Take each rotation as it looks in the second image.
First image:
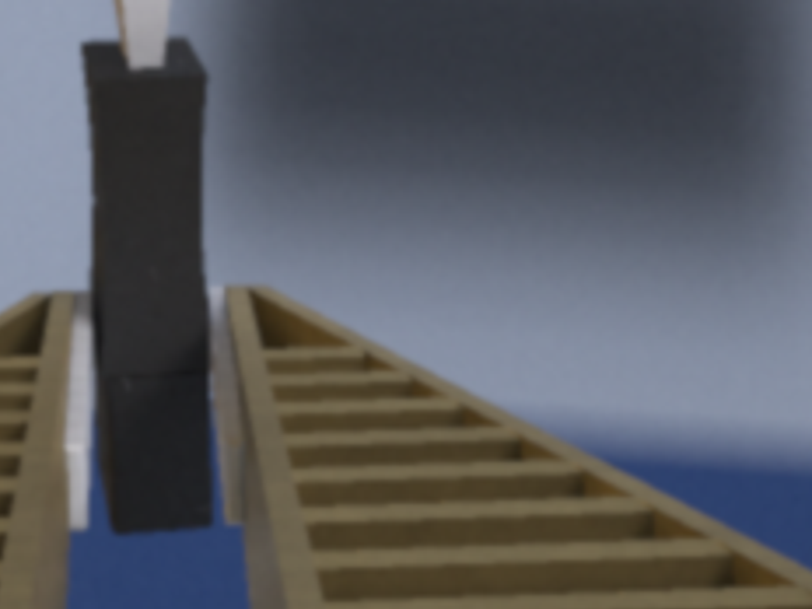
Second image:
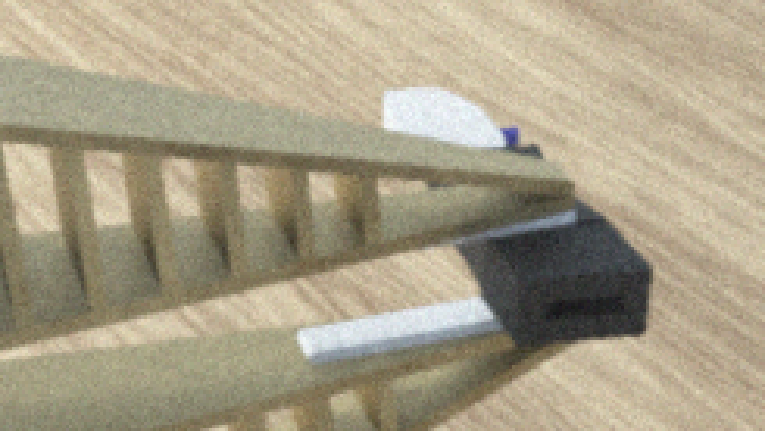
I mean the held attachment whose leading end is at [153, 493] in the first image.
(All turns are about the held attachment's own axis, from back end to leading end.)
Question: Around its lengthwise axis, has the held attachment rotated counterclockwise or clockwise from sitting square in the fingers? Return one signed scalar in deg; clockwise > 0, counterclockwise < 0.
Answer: 6
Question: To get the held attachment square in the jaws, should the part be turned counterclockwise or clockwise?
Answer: Counterclockwise
